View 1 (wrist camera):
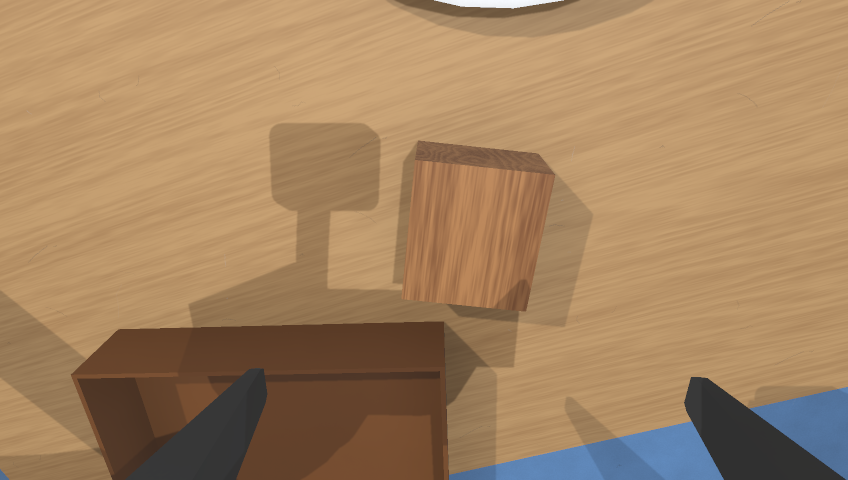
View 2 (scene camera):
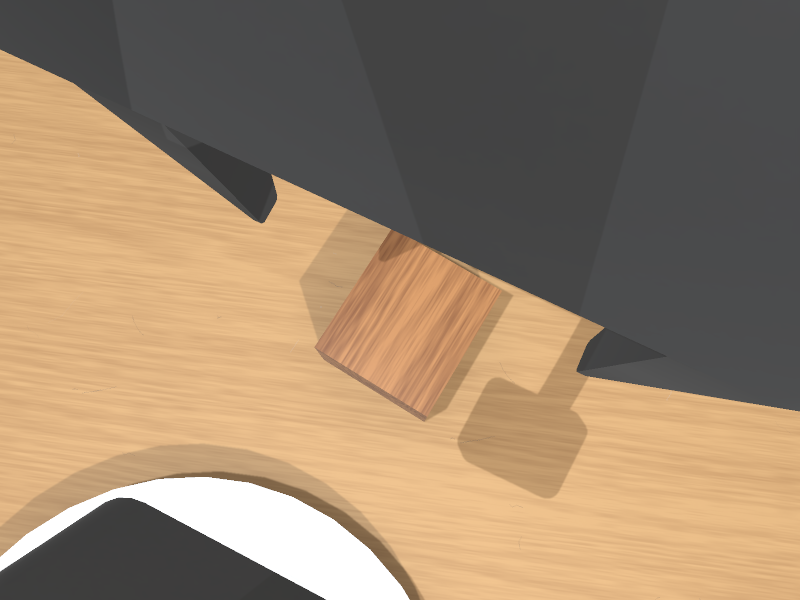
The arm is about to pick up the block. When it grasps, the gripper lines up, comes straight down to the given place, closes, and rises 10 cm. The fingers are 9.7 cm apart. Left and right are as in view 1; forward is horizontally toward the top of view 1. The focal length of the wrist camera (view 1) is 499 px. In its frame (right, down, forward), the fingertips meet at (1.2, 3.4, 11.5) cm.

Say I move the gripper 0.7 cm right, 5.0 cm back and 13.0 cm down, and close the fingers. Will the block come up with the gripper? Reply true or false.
false

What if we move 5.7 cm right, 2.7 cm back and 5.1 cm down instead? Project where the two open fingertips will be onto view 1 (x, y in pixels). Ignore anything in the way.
(487, 351) and (772, 356)
